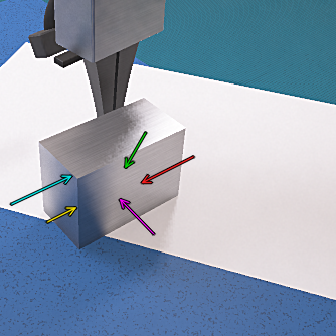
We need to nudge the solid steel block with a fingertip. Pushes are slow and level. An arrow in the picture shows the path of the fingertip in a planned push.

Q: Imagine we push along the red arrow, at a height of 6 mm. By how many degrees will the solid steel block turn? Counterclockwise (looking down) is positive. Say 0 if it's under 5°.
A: 0
